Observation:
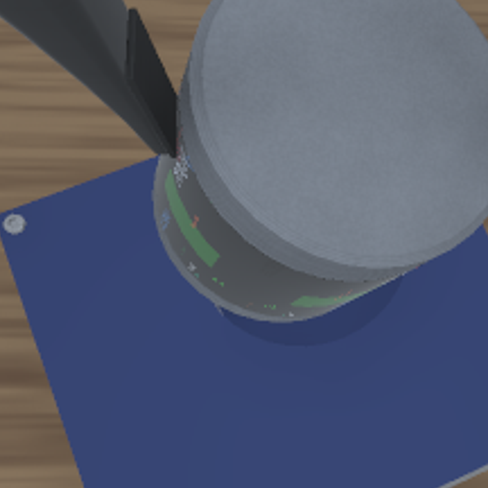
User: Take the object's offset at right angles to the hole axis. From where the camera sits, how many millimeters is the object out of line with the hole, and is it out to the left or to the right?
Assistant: 5.1 mm, to the left
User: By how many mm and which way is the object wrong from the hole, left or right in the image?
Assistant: 5.1 mm left
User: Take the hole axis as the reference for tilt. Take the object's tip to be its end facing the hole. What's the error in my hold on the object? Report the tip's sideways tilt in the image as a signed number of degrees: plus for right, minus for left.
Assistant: -18.1°
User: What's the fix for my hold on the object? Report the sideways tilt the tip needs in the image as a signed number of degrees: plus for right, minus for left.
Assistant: 18.1°
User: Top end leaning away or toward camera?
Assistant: toward
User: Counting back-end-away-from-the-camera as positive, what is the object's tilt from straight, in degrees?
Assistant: -6.9 degrees
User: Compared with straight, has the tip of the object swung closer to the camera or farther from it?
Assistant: farther
